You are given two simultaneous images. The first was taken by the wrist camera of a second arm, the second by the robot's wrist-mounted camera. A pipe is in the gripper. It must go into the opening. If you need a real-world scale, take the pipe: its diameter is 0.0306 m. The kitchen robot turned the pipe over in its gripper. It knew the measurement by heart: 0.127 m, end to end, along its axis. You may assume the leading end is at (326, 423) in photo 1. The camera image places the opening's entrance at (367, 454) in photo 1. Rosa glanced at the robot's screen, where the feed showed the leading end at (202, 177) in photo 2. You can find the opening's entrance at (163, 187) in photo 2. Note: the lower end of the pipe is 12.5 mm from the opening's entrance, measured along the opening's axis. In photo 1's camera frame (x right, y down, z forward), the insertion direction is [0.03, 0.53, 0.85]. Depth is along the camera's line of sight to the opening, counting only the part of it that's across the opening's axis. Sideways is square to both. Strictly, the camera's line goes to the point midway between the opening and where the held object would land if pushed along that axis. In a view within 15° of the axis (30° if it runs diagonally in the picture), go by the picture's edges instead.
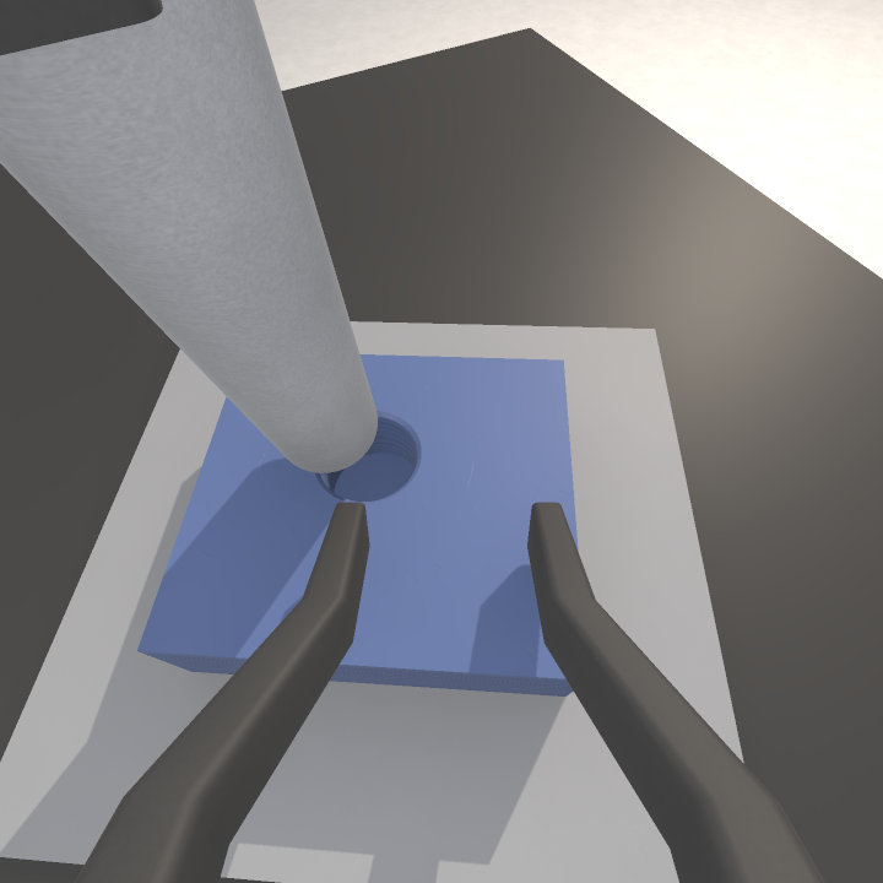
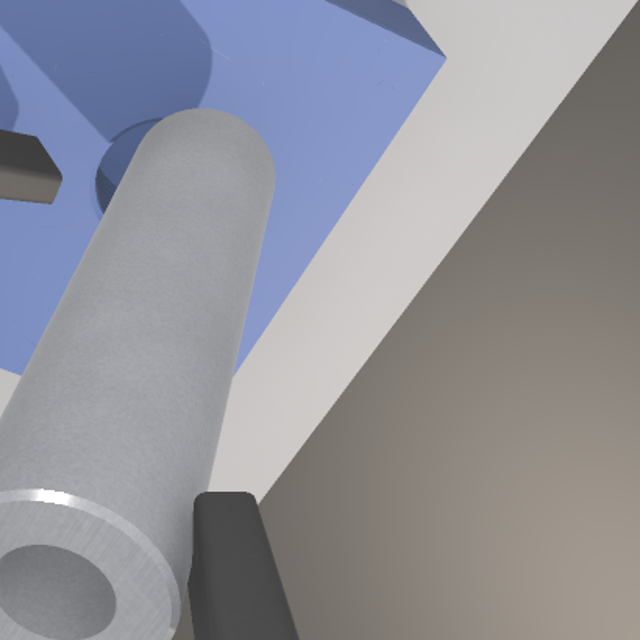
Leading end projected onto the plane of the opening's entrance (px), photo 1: (334, 445)
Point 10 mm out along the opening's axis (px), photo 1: (362, 437)
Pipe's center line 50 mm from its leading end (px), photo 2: (163, 288)
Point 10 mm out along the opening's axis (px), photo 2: (166, 207)
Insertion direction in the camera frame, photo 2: [0.01, -0.59, 0.81]

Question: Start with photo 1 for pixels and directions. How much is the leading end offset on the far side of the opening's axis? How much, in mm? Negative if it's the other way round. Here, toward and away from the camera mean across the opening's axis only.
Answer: 7.2
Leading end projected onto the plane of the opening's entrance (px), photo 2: (197, 151)

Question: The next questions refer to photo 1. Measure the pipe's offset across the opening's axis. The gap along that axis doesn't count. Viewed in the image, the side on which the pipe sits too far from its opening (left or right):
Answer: Left

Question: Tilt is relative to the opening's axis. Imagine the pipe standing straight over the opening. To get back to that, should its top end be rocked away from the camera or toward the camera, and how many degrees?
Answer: Away from the camera, 14 degrees.

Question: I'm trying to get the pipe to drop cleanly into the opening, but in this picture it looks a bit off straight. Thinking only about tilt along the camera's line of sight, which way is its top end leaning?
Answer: Toward the camera
